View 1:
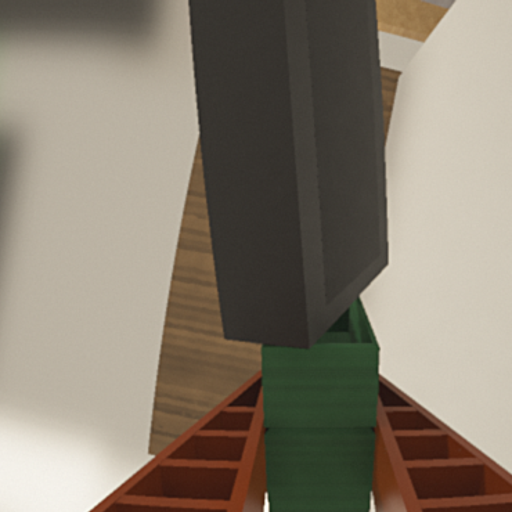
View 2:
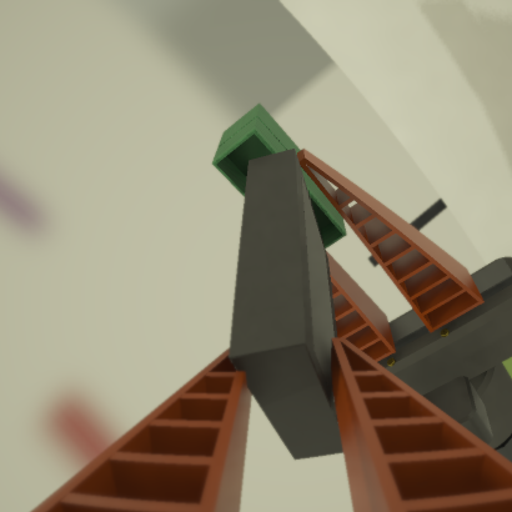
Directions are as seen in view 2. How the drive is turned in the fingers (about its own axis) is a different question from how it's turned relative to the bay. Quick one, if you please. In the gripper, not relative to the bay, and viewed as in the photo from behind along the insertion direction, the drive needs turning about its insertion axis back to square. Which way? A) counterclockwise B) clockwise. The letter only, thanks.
B
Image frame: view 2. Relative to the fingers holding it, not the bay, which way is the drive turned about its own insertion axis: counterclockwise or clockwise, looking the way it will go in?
Counterclockwise
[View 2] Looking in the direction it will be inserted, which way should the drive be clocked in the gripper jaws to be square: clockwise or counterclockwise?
Clockwise
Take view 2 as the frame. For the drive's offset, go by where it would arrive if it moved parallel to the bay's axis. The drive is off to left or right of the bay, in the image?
Right
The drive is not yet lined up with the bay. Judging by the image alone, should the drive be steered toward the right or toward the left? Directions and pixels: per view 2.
Toward the left
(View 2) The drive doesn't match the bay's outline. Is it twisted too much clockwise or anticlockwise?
clockwise
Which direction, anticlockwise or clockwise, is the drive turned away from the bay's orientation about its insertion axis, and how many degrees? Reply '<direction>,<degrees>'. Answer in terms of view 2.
clockwise,23
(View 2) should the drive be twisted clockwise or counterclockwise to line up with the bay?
counterclockwise
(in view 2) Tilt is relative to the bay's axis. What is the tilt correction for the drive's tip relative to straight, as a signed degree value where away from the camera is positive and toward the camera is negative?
+7°
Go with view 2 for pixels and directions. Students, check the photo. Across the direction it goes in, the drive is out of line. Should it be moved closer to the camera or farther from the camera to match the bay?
Closer
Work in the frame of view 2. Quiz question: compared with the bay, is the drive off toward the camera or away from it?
Away from it
